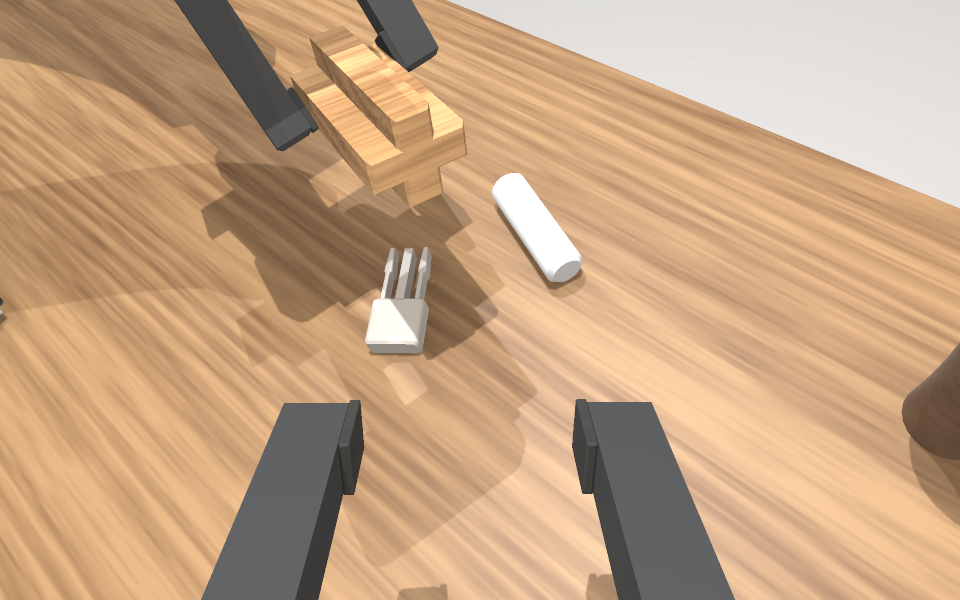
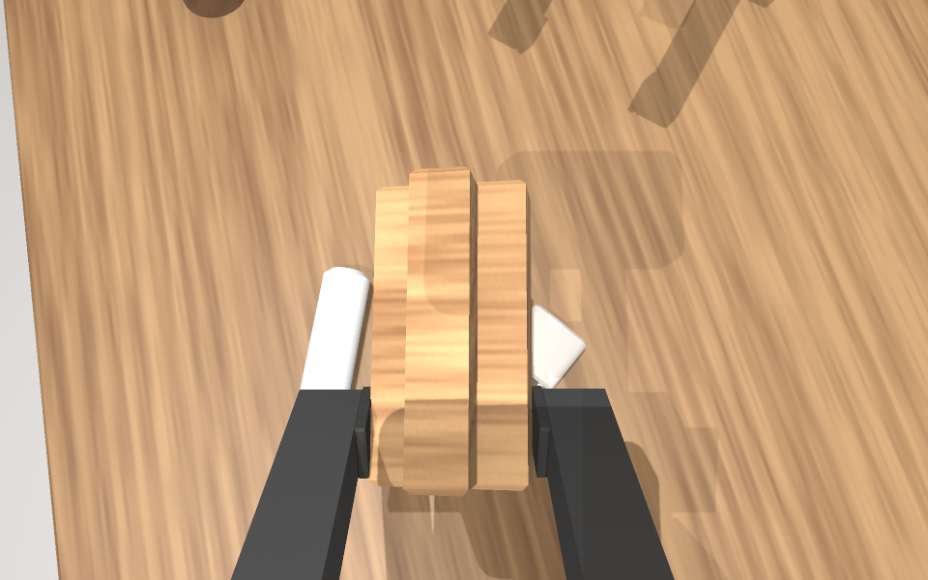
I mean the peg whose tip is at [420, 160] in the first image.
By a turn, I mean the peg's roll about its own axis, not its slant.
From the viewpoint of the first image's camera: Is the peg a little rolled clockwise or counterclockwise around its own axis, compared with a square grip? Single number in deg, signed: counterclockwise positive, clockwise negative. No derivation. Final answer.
-11
